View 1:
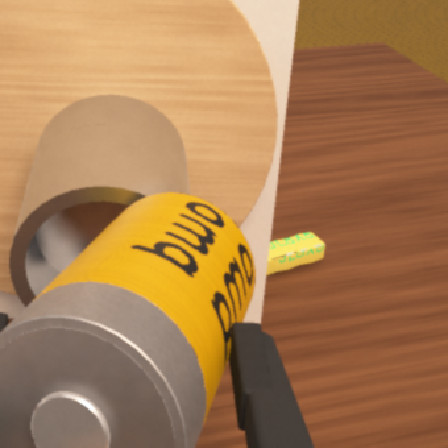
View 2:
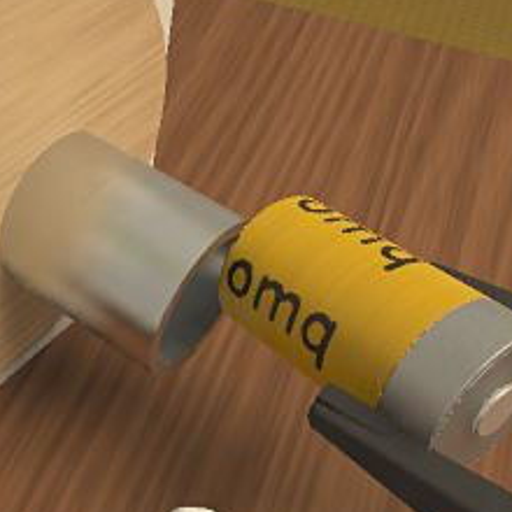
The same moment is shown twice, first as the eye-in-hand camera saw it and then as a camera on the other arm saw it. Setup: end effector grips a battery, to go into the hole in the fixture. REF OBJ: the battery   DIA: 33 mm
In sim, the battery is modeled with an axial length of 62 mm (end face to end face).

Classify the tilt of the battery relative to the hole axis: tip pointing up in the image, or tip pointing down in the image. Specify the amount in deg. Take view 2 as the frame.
4° up

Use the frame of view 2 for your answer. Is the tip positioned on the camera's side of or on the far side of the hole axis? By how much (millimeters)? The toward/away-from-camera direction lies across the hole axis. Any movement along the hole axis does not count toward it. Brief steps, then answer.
View 2: tip at (273, 261), hole at (204, 301)
View 1: tip at (178, 267), hole at (103, 268)
Let g be the gap along the axis, d the offset away from view 2's camera, and s the offset downward in view 2
s ≈ -16.1 mm
In view 2 it looks 8.5 mm out along the axis: 0.95 g + 0.3 d + 0.01 s = 8.5
In view 1 it looks 15.9 mm across the axis (right is positive): 0.7 d - 0.71 s = 15.9
Solving: g = 7.1 mm, d = 6.4 mm
So: 6.4 mm to the far side

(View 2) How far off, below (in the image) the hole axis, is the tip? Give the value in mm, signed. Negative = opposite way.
-16.1

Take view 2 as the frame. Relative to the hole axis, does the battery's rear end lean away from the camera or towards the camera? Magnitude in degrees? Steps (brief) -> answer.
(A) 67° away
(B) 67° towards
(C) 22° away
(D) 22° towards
If it were straight, the battery would be seen about 75° from end-on
It's seen about 53° from end-on
Its rear end leans 75 - 53 = 22° towards the camera, so its tip points away from the camera
So: D
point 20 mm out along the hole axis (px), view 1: (98, 329)
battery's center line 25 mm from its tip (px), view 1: (144, 318)
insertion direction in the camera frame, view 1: [0.02, -0.37, 0.93]
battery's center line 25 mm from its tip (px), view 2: (351, 313)
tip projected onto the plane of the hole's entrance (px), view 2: (247, 246)
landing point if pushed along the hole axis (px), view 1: (176, 247)
